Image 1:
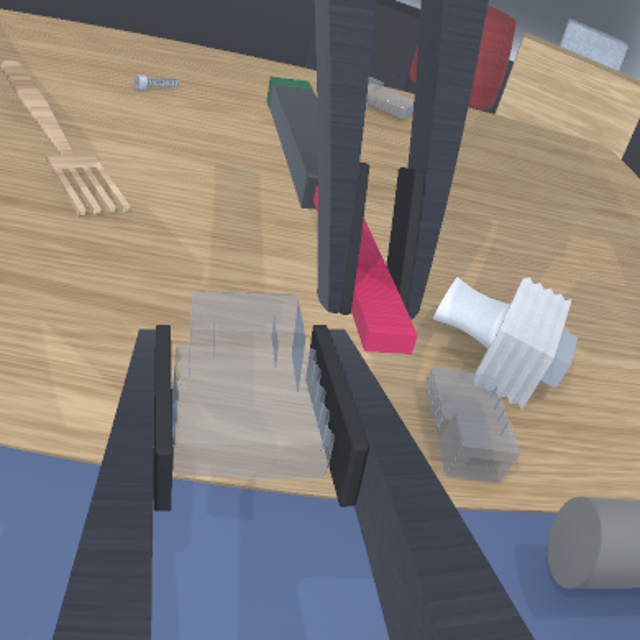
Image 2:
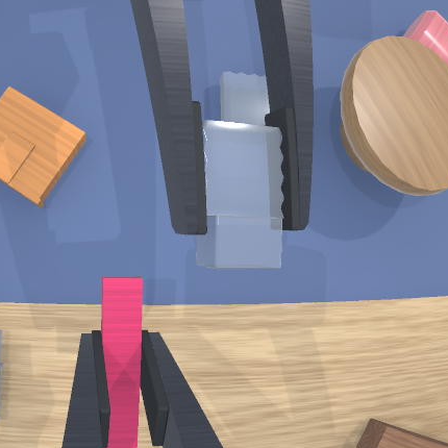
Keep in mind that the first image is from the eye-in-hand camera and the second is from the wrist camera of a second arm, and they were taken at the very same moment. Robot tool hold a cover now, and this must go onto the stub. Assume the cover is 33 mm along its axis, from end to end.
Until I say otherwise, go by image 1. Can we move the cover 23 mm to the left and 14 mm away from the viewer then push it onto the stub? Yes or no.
No. That move goes the wrong way. Turn the cover 5° clockwise, as seen from its tail end. Shift the cover 23 mm to the right and 14 mm away from the viewer. Then guide it straight on.
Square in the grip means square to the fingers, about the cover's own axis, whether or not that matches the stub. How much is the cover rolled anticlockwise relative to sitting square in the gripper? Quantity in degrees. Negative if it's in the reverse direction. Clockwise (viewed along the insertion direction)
0
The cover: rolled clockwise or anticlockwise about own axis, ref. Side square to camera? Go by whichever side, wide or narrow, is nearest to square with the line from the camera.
clockwise
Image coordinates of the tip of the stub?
(391, 343)
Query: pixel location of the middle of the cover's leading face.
(243, 323)
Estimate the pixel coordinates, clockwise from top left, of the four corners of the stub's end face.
(369, 332), (417, 335), (411, 354), (364, 351)
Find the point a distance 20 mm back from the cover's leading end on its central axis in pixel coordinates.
(248, 400)
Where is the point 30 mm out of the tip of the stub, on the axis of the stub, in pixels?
(434, 462)
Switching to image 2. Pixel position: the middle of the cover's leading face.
(238, 266)
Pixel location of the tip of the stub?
(121, 277)
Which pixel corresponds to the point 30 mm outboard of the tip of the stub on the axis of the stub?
(121, 146)
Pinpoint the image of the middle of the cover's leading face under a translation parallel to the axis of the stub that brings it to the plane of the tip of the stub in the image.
(237, 277)
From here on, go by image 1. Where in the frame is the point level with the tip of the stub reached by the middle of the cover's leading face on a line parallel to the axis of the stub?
(242, 315)
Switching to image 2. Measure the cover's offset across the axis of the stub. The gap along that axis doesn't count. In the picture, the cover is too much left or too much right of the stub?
Too much right
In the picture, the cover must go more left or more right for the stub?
More left
